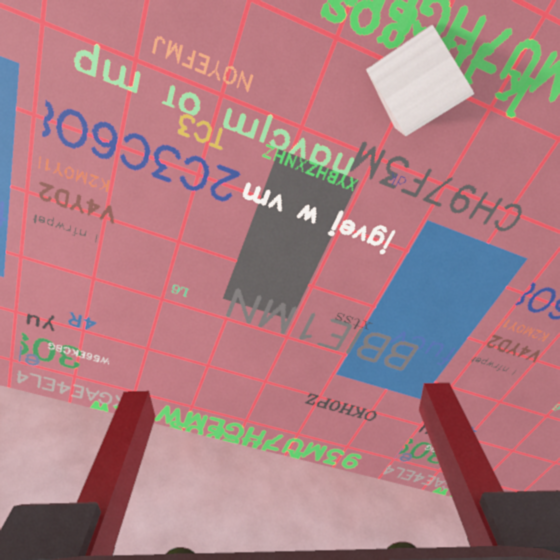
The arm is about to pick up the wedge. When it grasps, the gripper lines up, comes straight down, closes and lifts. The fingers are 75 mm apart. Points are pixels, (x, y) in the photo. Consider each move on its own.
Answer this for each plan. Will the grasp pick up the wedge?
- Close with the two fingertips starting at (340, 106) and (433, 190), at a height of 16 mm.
No
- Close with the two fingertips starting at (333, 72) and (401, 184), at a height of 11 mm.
No
